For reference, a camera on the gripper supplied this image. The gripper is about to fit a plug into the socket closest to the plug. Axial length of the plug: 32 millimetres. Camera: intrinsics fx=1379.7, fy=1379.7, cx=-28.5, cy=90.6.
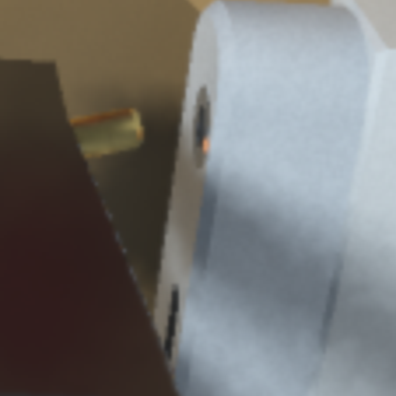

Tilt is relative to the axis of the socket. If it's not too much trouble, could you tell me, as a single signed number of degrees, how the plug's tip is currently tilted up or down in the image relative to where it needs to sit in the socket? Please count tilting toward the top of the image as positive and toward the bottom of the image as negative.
+14°
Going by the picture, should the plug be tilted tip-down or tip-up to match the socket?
tip-down
